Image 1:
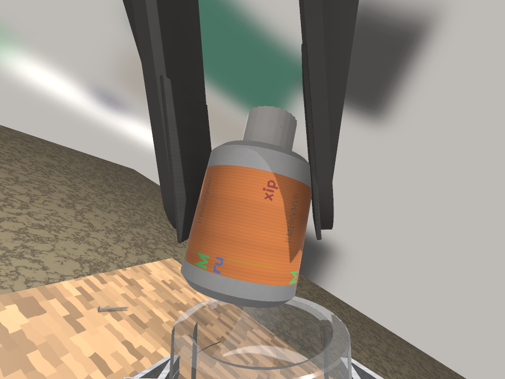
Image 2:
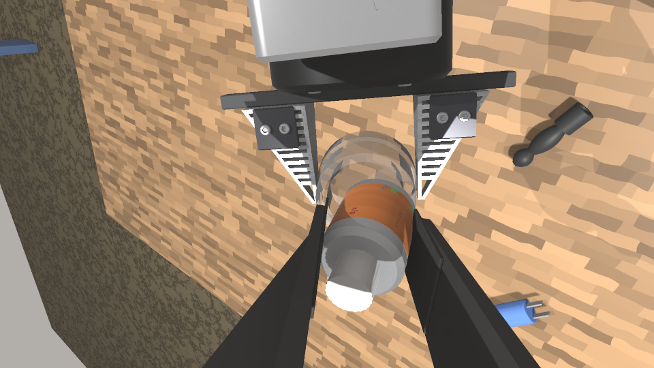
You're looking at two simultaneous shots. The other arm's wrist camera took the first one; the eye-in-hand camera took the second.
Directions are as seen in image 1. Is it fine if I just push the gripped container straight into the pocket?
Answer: Not yet. Tilt the gripped container's tail end 11 deg left and 3 deg toward the camera, pivoting on its leading end. Move the gripped container 5.9 mm right. Then push it straight in.

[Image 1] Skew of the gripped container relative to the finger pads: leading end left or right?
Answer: left
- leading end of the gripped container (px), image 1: [236, 287]
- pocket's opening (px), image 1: [260, 319]
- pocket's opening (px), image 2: [365, 200]
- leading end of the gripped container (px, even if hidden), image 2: [379, 208]
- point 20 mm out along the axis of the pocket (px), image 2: [362, 226]
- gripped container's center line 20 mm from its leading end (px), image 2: [368, 240]
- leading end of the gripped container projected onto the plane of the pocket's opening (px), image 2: [379, 199]
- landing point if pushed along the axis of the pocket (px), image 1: [235, 320]
